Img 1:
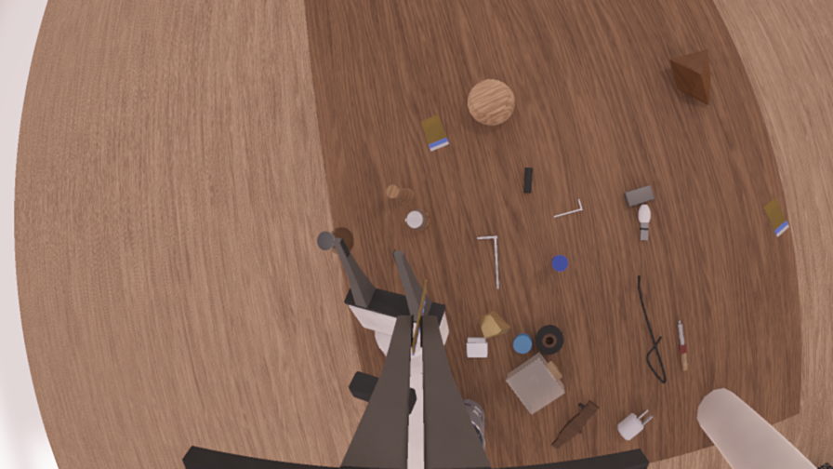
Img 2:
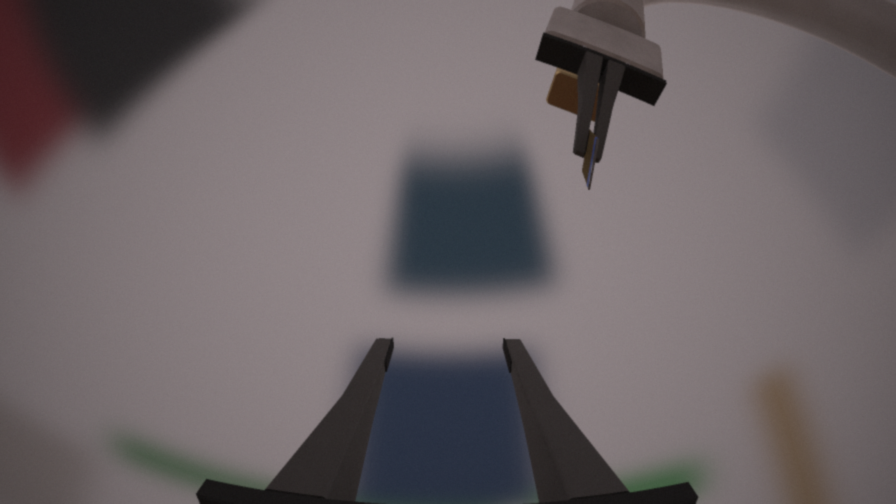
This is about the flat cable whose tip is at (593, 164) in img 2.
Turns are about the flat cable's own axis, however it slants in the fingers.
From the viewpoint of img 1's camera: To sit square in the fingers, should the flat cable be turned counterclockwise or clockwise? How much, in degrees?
11.2° counterclockwise

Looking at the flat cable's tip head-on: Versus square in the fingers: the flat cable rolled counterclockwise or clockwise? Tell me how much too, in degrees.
11.2° counterclockwise

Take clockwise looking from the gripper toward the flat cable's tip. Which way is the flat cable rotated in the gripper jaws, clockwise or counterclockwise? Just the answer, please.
Clockwise

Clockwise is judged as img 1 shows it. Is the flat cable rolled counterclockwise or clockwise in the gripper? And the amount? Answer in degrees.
11.2° clockwise
